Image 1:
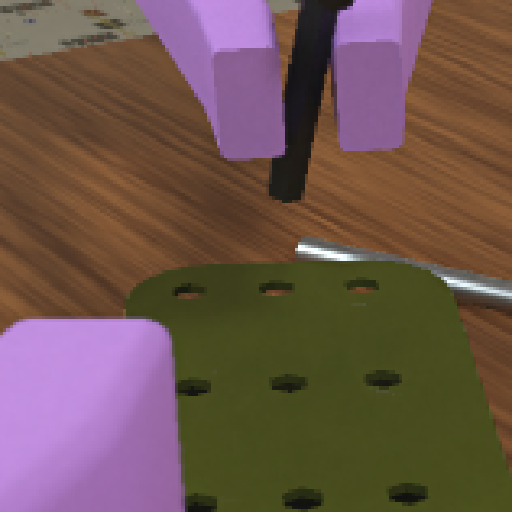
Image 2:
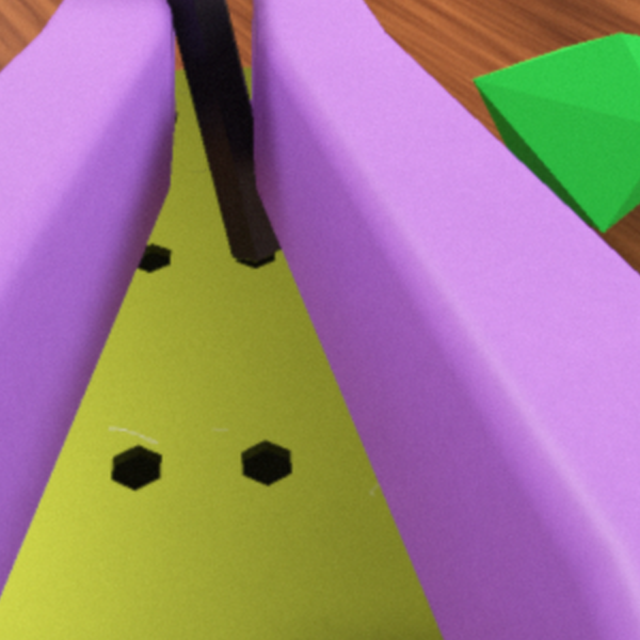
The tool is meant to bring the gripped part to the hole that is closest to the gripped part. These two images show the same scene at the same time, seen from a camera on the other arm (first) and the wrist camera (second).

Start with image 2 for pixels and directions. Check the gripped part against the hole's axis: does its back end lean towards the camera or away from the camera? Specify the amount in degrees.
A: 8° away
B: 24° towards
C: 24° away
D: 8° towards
A

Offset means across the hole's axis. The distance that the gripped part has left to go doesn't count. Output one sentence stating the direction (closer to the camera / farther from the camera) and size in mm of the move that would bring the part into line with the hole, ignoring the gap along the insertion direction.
Move it 0.7 mm farther from the camera.

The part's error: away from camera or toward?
Toward the camera.

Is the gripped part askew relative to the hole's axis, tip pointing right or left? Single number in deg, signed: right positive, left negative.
10
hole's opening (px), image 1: (288, 382)
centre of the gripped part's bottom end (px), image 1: (284, 194)
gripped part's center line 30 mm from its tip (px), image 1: (317, 19)
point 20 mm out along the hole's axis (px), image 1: (285, 270)
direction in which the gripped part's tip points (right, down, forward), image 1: [-0.24, 0.81, 0.54]
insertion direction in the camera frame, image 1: [-0.04, 0.89, 0.46]
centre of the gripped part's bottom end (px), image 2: (257, 247)
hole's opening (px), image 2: (266, 462)
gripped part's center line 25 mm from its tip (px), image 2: (203, 26)
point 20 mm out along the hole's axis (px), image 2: (261, 334)
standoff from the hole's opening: 32.6 mm
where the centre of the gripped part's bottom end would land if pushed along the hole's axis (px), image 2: (266, 467)
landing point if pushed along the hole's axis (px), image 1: (288, 381)
